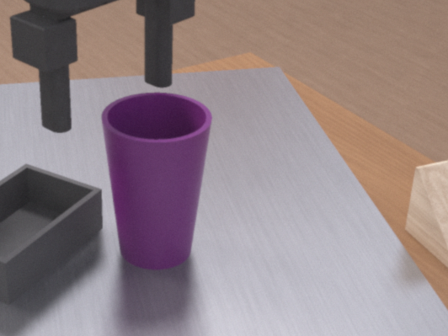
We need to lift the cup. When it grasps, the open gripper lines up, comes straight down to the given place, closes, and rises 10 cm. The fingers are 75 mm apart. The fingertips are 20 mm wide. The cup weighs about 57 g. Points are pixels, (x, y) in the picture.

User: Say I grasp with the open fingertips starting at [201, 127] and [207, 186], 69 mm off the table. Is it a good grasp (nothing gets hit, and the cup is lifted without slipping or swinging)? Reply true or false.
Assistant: false
